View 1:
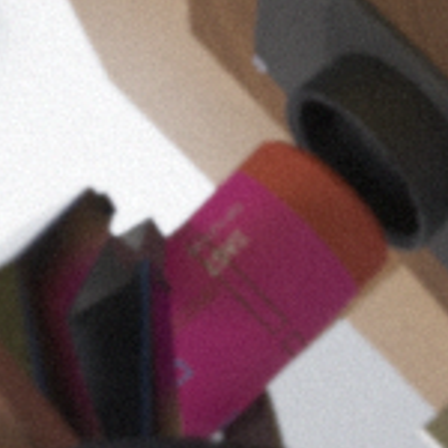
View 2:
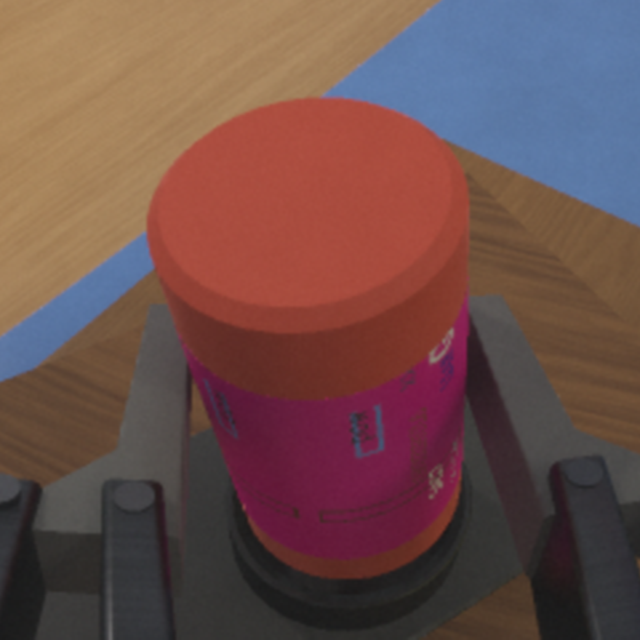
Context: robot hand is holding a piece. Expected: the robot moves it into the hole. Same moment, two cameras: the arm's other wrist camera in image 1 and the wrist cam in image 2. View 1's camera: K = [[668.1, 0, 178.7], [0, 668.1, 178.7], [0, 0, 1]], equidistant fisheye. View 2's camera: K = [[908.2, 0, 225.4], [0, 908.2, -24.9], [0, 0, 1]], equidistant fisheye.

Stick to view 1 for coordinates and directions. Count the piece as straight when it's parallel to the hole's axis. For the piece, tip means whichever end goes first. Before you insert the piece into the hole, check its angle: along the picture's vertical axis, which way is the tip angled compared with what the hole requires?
Up
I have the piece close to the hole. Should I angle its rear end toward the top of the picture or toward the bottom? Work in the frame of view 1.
Top
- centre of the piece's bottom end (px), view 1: (329, 198)
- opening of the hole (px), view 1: (351, 175)
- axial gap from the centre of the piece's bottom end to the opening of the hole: 0.0082 m
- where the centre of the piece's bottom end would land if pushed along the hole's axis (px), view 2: (349, 504)
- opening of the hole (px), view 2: (349, 495)
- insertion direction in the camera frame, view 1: [0.78, -0.61, 0.16]
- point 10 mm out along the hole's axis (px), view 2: (351, 473)
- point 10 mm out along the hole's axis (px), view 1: (320, 201)
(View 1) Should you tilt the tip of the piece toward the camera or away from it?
away
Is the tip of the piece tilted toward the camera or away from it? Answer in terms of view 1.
toward
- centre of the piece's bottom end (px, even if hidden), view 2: (351, 486)
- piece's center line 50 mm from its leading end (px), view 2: (327, 333)
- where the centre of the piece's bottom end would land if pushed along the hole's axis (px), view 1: (355, 175)
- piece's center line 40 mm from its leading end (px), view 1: (203, 323)
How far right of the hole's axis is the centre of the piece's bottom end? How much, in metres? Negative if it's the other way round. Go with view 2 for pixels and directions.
0.0002
